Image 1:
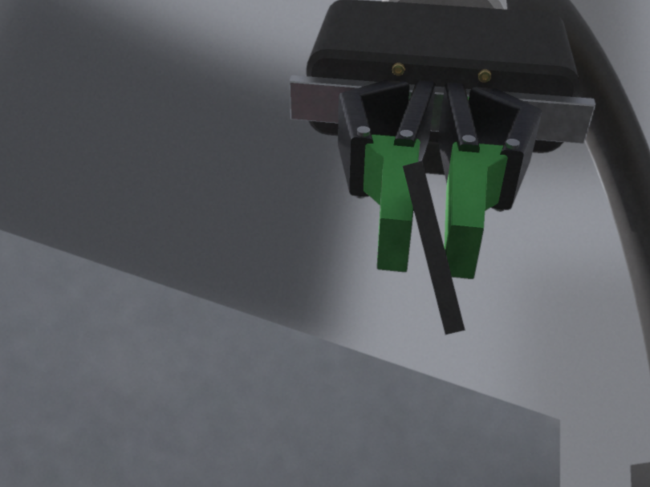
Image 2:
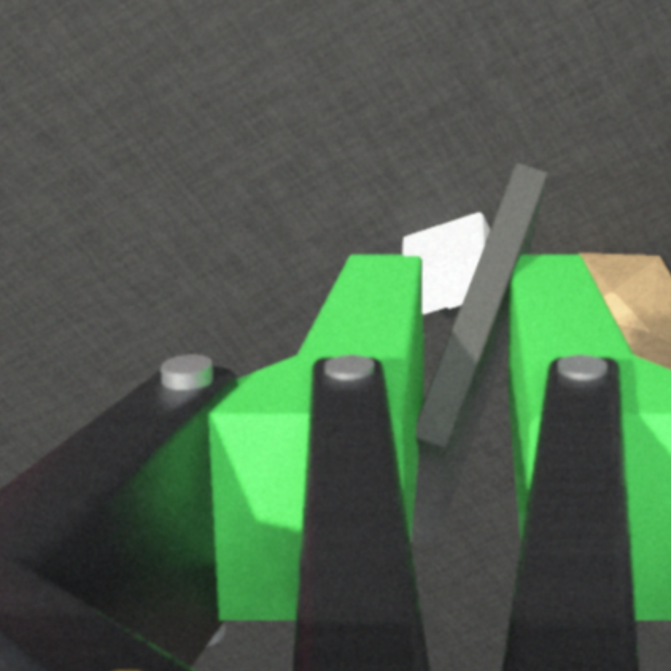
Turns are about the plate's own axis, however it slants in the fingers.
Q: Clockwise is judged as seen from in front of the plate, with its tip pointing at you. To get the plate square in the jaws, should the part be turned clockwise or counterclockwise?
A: Clockwise

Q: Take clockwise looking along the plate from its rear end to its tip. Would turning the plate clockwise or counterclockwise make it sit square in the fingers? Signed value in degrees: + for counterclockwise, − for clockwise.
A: 20.0

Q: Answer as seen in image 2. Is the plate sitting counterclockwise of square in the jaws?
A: No
